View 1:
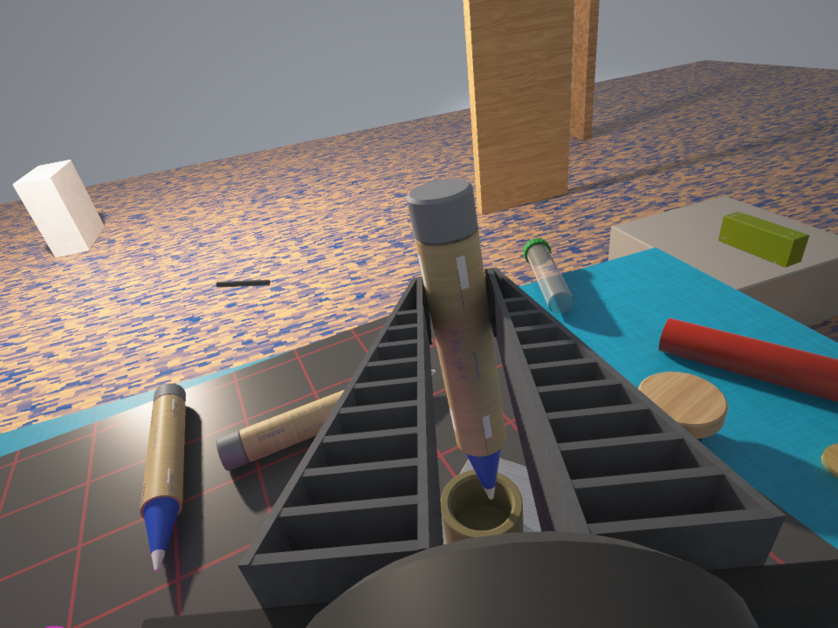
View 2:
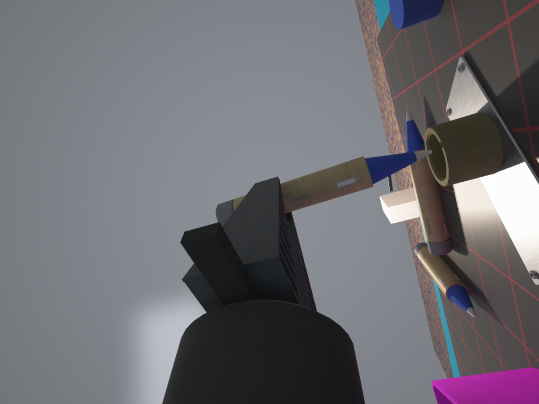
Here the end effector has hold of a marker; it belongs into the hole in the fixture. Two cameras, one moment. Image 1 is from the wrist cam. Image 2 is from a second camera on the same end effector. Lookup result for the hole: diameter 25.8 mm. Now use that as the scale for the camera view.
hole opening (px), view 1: (480, 501)
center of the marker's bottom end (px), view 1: (491, 497)
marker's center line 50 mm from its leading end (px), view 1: (475, 407)
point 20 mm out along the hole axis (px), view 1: (477, 469)
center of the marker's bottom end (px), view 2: (431, 151)
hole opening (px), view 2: (435, 157)
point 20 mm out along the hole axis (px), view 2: (398, 167)
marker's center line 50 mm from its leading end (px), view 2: (342, 179)
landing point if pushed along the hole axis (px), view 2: (435, 150)
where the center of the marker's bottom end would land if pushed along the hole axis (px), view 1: (491, 500)

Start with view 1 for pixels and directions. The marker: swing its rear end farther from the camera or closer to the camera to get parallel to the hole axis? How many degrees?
closer, 1°

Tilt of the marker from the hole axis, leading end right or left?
right

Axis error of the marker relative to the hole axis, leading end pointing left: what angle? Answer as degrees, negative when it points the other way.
-3

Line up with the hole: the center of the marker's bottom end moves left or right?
left

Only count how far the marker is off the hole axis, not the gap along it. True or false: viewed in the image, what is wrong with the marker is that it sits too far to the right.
True
